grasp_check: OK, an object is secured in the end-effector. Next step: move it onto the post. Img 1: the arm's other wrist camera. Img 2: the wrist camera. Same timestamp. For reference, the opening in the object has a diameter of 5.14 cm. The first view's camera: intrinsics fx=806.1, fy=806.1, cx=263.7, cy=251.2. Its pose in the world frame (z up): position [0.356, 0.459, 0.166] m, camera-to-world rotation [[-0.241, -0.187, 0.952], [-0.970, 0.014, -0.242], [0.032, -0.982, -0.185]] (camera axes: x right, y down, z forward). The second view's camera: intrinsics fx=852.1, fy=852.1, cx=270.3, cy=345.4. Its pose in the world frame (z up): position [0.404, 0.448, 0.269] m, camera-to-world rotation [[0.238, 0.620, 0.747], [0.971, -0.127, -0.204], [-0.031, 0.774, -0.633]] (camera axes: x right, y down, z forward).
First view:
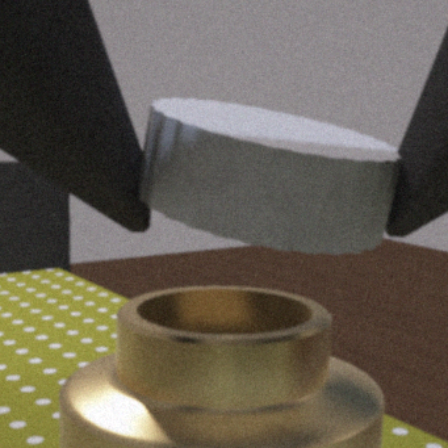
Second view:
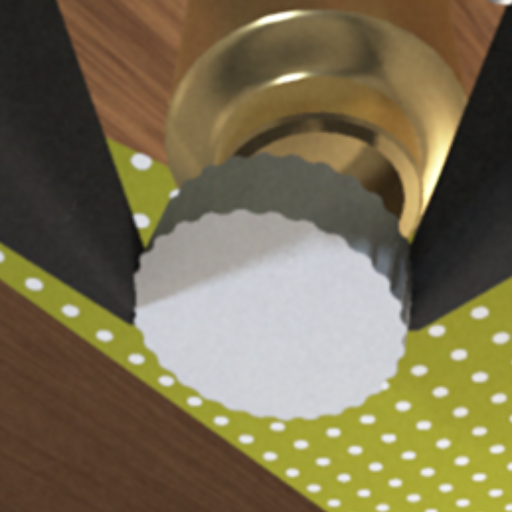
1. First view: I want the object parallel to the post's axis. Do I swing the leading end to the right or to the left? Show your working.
Leading end at (260, 211)
10 mm back along its center line: (269, 167)
If it were straight, that would be at (261, 166)
The difference has a component of 7.5 px to the right
At about 4.55 px/mm, that's 7.5 / 4.55 = 1.6 mm
Its tail end leans asin(1.6 / 10) = 9° that way, so its leading end points to the left
So: right
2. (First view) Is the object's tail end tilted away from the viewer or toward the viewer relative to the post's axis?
toward
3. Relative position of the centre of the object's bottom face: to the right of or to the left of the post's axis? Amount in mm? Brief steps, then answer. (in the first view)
Leading end at (260, 211), post at (225, 309)
Gap along the axis ≈ 23.7 mm
Pushed straight on, it lands at (257, 314)
Its miss has a component of 32.1 px to the right
Scale that way ≈ 4.35 px/mm
Offset = 32.1 / 4.35 = 7.4 mm
So: right, 7.4 mm
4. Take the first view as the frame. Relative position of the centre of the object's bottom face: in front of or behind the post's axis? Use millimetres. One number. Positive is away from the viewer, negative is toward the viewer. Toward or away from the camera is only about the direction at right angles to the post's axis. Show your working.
The first view: leading end at (260, 211), post at (225, 309)
The second view: leading end at (283, 266), post at (317, 204)
Let g be the gap along the axis, d the offset away from the first view's camera, and s the offset to the right in the first view
s ≈ 7.4 mm
In the first view it looks 22.0 mm out along the axis: 0.97 g + 0.26 d - 0.01 s = 22.0
In the second view it looks 12.9 mm out along the axis: 0.66 g + 0.75 d - 0.02 s = 12.9
Solving: g = 23.7 mm, d = -3.4 mm
So: -3.4
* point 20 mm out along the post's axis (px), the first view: (227, 224)
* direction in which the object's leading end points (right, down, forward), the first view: [-0.20, 0.94, 0.28]
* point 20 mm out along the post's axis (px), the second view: (317, 265)
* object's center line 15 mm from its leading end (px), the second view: (269, 312)
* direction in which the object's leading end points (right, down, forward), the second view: [0.20, -0.69, 0.70]
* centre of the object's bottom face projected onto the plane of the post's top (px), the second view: (285, 192)
